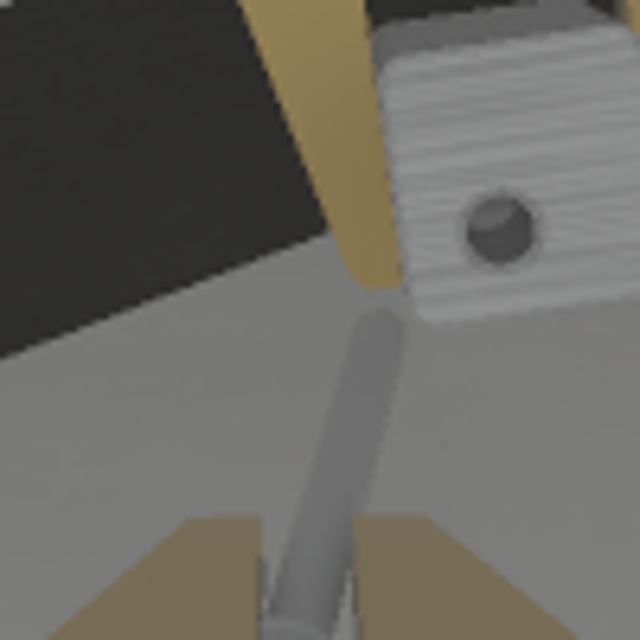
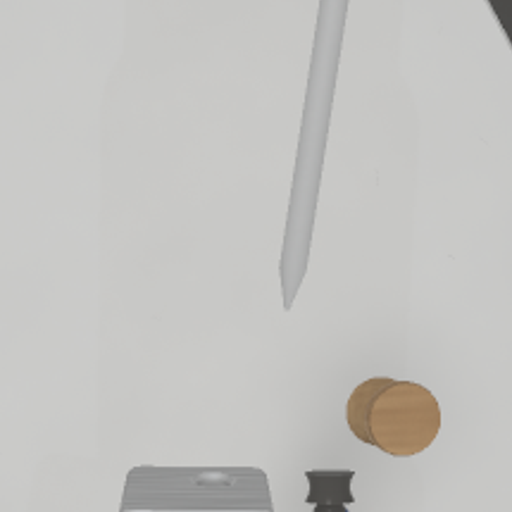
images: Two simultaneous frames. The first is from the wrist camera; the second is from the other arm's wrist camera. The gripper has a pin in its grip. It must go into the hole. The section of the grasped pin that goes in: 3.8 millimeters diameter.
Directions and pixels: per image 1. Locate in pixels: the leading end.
(386, 310)

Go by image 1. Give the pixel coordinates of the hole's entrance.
(501, 231)

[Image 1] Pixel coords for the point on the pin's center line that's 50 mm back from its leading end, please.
(310, 583)

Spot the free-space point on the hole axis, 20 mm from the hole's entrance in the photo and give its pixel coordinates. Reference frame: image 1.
(519, 266)

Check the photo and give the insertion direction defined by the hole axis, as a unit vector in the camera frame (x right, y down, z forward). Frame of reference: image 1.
[0.03, -0.20, 0.98]

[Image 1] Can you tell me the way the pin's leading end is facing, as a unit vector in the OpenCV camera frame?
[0.13, -0.35, 0.93]

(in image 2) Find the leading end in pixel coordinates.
(286, 310)

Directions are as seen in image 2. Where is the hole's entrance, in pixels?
(213, 479)

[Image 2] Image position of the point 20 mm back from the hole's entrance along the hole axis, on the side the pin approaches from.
(215, 343)

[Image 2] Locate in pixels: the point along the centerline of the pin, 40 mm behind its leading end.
(332, 8)

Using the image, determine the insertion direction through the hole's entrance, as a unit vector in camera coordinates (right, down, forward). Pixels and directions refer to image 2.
[-0.01, 0.95, 0.32]

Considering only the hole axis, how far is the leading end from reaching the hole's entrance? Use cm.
2.4 cm

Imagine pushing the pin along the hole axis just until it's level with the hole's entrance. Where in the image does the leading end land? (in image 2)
(280, 478)

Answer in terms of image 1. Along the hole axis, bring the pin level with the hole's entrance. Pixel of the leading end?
(378, 263)

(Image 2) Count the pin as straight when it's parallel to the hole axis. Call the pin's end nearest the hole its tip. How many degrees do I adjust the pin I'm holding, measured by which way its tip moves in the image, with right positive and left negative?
7°

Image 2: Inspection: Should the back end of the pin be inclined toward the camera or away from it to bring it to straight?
The back end should be inclined 8° toward the camera.

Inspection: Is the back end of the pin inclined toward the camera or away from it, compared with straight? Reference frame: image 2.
The back end is inclined 8° away from the camera.

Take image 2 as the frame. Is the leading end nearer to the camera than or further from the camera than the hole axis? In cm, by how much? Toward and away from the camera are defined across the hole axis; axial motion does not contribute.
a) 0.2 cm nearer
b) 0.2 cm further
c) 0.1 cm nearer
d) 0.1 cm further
b
